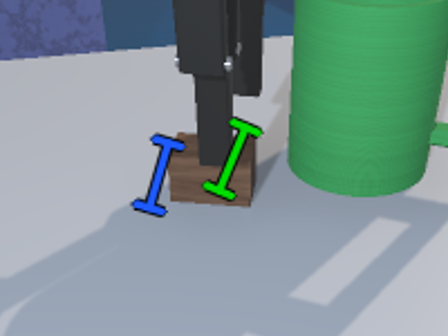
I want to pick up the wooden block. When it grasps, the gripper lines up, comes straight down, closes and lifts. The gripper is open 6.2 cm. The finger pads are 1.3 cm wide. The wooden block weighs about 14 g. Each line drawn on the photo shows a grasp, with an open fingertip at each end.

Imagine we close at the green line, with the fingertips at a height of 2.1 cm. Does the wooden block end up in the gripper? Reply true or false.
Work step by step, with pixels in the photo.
Open fingertips: (219, 190) and (245, 127)
Way in: clear.
The fingers overlap it by 0.4 cm from their tips.
Width at the pads: 2.4 cm
Once gripped, the pads press on it head-on.
Weight: about 14 g
Center of mass: (213, 169), 1.0 cm horizontally from the middle of where it's gripped
The pads can hold that.
Answer: true
